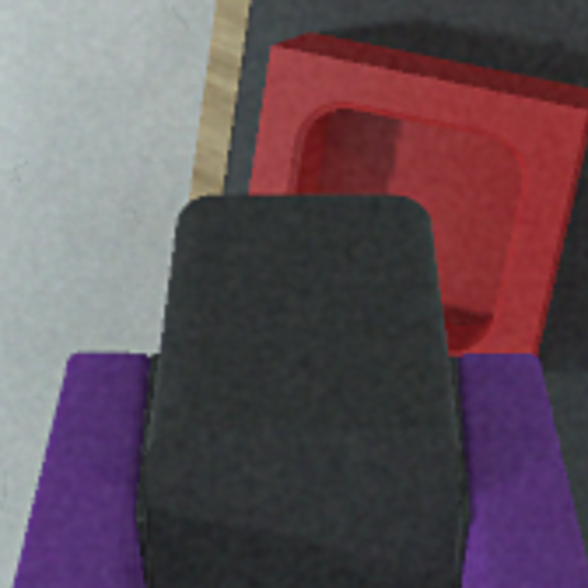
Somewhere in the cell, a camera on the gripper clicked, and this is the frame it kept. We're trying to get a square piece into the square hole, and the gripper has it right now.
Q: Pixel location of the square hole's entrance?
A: [396, 234]
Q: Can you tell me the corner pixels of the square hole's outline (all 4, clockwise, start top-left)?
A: [308, 101], [530, 147], [482, 363], [273, 313]
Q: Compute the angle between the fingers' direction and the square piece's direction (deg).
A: 10°
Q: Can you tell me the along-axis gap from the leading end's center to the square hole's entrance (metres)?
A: 0.043 m
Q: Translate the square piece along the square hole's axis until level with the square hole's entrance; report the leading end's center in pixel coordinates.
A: [389, 215]
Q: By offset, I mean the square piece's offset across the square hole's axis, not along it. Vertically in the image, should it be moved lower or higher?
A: Lower
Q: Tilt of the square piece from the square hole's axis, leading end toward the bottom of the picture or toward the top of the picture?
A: Up
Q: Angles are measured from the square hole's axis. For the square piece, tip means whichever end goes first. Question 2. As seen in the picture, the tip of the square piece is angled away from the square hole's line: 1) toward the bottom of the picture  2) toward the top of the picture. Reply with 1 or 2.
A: 2
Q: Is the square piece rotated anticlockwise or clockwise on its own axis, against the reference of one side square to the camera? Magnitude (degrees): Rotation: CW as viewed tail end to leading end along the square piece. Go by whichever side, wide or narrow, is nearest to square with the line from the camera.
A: 0°
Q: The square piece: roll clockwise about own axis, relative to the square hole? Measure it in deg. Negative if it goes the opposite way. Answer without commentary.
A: -7
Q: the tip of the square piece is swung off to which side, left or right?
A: left
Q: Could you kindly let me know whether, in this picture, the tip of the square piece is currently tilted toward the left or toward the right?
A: The tip is tilted toward the left.
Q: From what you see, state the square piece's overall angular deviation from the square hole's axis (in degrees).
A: 24°
